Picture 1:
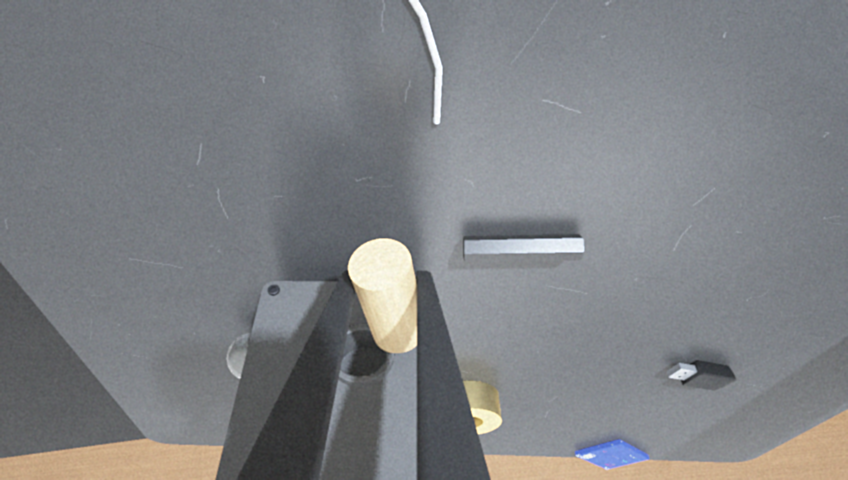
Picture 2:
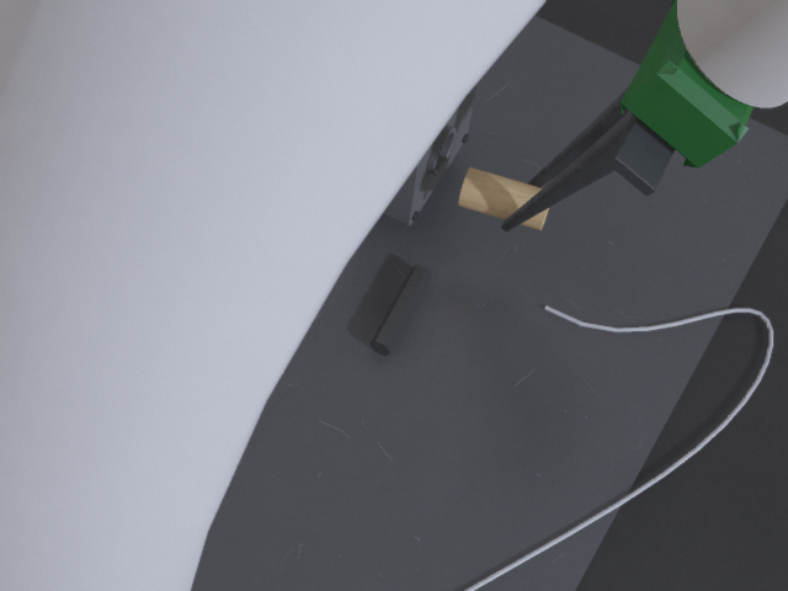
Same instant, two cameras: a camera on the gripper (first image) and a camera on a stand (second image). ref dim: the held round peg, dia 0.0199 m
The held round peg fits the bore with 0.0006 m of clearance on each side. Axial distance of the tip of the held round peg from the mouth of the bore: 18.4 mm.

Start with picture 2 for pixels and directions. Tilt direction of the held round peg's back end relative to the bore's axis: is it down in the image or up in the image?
up

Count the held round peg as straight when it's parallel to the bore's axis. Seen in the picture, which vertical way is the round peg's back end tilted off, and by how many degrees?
Up, 7°

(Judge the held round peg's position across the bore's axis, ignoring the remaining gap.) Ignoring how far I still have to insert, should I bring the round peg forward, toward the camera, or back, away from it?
I should bring it back.

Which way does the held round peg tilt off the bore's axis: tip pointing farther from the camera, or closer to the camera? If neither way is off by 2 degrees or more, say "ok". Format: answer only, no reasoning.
closer

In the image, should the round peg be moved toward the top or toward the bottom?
Top

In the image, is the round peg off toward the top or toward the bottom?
Bottom
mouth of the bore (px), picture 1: (361, 351)
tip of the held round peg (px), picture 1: (398, 329)
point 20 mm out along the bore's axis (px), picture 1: (357, 325)
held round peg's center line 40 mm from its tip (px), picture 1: (381, 268)
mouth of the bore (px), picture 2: (445, 152)
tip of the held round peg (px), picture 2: (464, 186)
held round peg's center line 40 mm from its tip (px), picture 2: (542, 209)
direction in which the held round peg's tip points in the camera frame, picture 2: [-0.94, -0.30, 0.16]
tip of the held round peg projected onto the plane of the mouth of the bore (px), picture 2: (432, 172)
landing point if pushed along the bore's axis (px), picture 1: (399, 352)
